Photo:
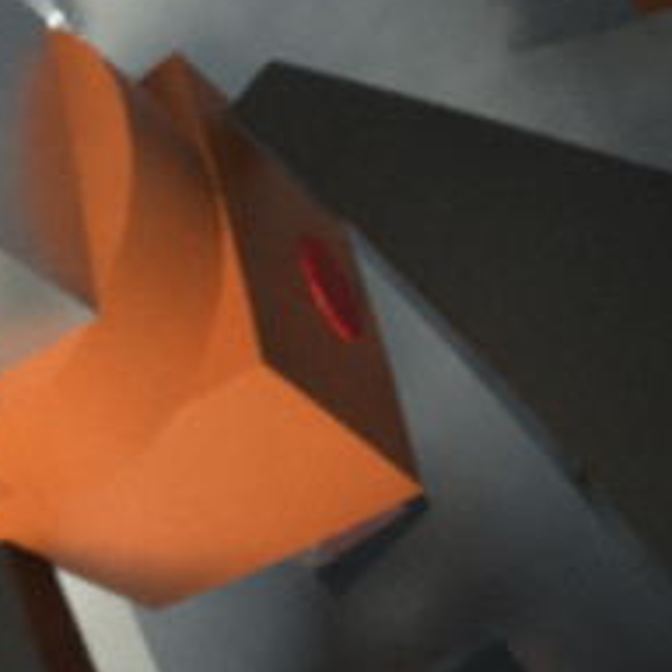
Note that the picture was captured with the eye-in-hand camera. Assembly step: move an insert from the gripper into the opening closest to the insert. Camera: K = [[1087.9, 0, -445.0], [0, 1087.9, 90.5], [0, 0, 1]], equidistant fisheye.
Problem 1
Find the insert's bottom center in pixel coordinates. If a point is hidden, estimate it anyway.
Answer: (349, 473)

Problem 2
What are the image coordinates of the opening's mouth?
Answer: (344, 496)

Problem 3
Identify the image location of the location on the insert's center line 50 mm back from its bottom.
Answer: (111, 303)

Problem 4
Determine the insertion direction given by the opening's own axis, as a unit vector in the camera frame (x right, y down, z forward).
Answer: [0.74, 0.64, 0.24]

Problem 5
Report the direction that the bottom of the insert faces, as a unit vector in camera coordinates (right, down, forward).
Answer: [0.84, 0.50, 0.20]

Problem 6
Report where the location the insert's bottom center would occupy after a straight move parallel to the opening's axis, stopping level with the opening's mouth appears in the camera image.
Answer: (362, 493)

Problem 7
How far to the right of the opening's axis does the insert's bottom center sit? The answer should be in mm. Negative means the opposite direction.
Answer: 1.9

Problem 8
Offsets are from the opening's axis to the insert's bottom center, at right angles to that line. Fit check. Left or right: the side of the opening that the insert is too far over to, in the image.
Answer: Right

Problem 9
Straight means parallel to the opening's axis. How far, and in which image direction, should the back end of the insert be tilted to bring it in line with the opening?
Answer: 10° to the right

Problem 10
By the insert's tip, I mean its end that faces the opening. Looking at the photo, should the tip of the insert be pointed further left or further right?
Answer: It should be pointed further left.

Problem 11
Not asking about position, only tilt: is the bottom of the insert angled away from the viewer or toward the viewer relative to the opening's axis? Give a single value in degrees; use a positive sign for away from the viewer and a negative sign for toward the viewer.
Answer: 1

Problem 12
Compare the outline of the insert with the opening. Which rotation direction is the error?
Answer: Clockwise

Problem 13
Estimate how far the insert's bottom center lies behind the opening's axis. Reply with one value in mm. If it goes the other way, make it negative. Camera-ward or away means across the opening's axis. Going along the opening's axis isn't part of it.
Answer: -1.3

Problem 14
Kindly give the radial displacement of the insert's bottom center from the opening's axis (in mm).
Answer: 2.3 mm
